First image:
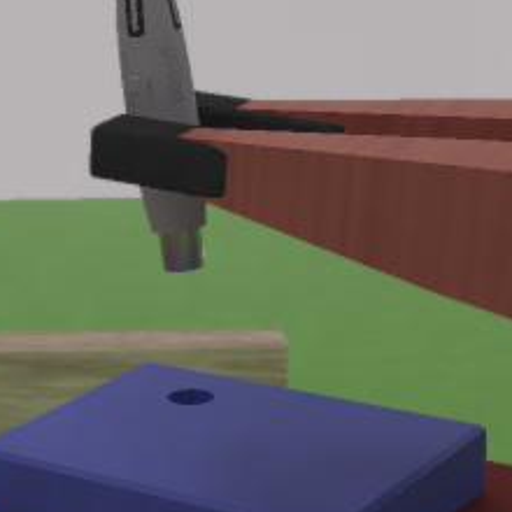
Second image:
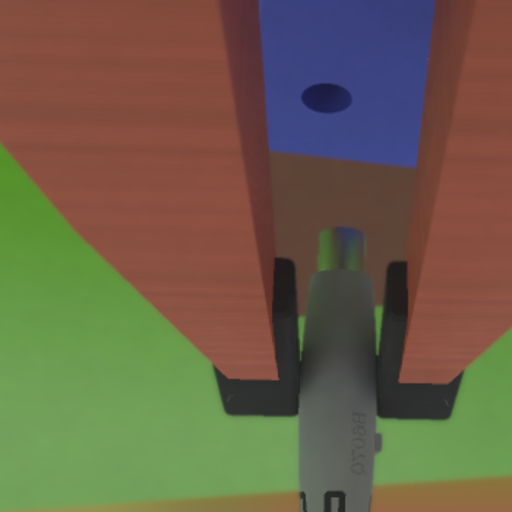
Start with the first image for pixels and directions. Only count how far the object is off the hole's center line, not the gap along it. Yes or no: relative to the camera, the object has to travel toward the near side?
No

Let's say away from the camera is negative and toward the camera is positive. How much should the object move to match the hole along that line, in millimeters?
-2.6 mm

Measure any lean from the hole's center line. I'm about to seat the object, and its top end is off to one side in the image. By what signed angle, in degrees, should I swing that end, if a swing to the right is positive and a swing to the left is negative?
7°

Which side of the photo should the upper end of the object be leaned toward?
The right.

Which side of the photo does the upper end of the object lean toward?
The left.

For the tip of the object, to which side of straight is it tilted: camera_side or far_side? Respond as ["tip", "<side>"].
["tip", "camera_side"]

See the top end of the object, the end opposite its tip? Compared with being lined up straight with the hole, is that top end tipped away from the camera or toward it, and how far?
Away from the camera, 3 degrees.
